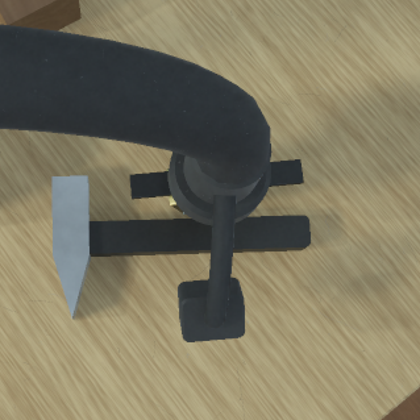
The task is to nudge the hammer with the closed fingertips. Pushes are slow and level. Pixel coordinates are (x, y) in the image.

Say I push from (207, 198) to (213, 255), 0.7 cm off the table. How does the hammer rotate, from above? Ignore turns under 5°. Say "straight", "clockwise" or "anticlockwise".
clockwise

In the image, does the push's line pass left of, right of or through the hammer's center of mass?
Right of it

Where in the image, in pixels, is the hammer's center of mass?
(83, 234)

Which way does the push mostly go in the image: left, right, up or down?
down
